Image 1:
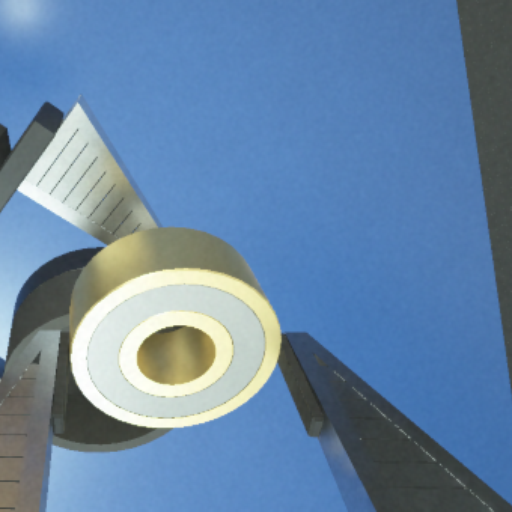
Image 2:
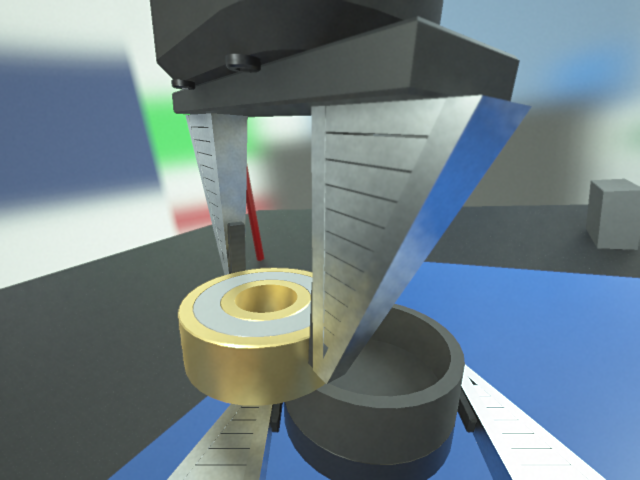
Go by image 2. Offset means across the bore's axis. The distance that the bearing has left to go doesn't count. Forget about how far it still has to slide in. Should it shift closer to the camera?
No

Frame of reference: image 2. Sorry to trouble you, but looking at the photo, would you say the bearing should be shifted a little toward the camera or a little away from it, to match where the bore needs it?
away

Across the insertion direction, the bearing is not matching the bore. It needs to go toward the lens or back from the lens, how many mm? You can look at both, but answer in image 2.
Back from the lens, 3.6 mm.

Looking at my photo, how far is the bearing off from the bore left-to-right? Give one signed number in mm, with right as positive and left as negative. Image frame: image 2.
-28.1 mm
